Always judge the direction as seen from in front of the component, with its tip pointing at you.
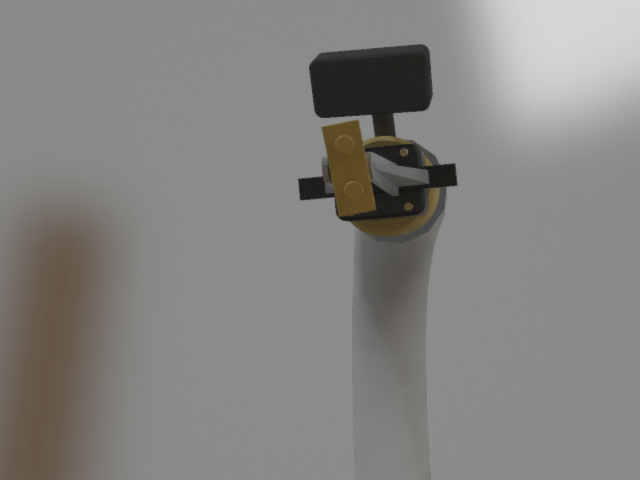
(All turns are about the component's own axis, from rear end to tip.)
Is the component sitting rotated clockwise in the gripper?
No
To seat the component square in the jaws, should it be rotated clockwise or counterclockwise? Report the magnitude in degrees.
Clockwise, 5.7°
